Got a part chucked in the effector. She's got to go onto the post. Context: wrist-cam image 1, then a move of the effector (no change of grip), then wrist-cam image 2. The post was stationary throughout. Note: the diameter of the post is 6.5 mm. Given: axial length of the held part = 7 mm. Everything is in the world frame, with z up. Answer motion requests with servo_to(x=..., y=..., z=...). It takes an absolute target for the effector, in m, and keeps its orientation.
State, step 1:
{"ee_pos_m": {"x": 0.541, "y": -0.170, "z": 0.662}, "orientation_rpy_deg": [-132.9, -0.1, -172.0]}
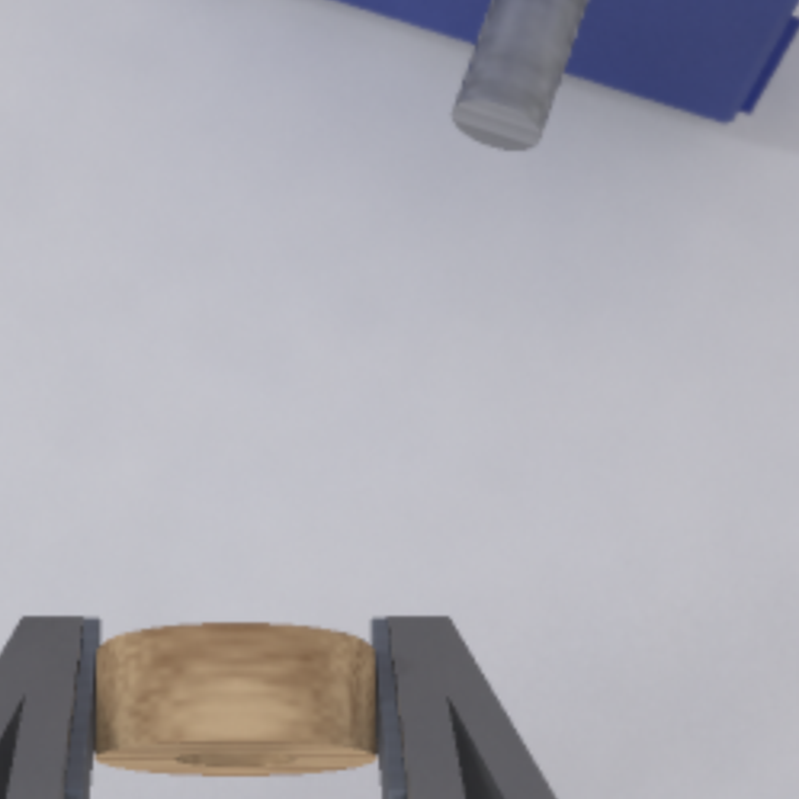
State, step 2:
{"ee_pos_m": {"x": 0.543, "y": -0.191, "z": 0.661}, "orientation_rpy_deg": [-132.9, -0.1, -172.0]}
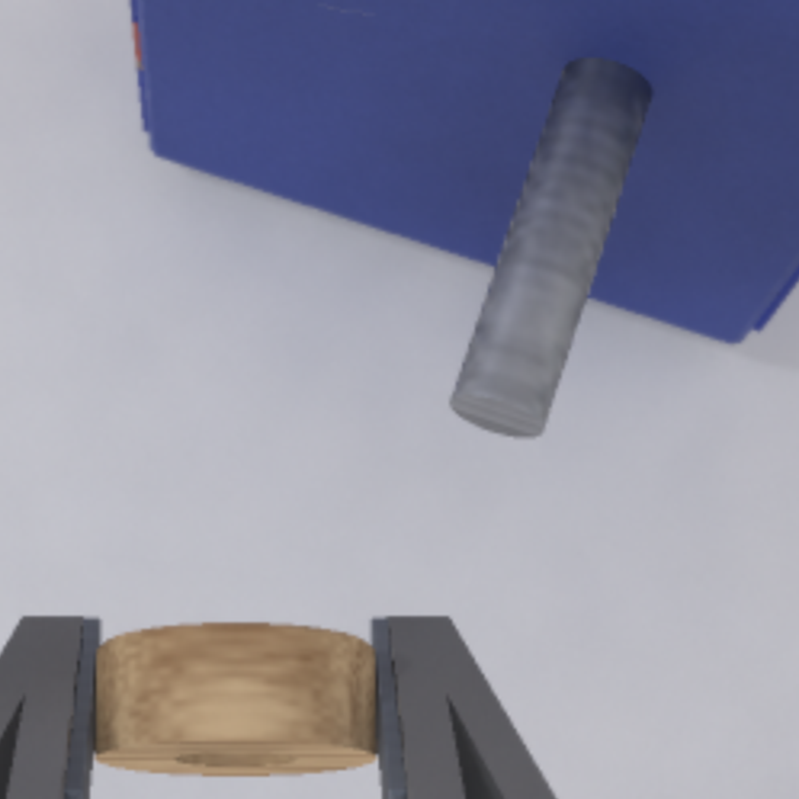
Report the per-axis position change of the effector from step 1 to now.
{"x": 0.002, "y": -0.021, "z": -0.001}
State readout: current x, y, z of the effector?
{"x": 0.543, "y": -0.191, "z": 0.661}
